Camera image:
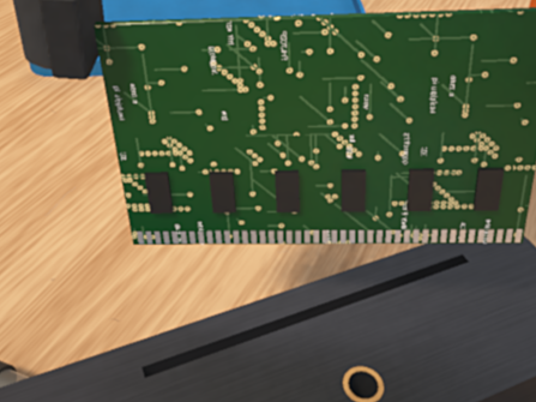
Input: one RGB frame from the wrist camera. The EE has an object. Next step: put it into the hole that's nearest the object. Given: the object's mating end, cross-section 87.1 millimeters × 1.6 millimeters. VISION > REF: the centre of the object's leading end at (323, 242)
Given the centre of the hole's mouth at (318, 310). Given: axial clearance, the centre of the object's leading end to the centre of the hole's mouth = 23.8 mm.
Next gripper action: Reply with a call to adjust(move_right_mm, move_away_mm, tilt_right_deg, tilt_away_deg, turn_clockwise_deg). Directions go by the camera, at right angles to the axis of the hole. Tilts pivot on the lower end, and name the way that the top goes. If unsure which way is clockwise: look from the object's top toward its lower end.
adjust(0.2, 0.3, 4, -5, -25)
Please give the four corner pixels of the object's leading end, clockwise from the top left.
(143, 240), (510, 238), (512, 243), (142, 245)
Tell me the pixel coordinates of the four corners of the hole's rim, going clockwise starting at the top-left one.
(145, 365), (459, 255), (466, 262), (148, 376)
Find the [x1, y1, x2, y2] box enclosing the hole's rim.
[145, 255, 466, 376]
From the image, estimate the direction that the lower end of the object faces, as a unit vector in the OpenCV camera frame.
[0.06, 0.89, 0.45]
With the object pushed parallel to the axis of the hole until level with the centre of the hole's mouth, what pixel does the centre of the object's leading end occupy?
(317, 311)
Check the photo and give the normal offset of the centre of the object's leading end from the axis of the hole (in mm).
0.4 mm
